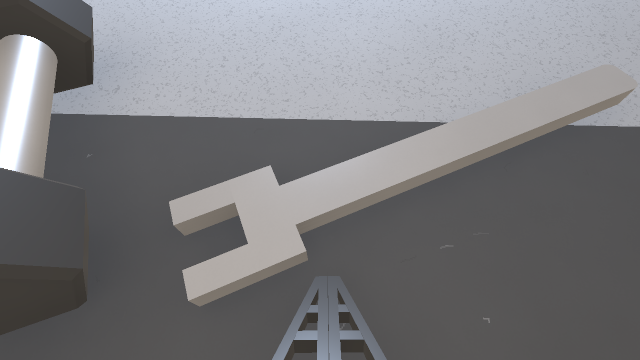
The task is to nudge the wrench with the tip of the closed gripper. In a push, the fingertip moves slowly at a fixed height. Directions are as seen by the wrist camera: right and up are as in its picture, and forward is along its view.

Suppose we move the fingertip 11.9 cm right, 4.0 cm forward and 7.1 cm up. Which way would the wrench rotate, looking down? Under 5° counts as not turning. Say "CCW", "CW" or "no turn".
no turn

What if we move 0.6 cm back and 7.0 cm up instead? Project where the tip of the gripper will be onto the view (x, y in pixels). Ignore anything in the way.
(328, 105)
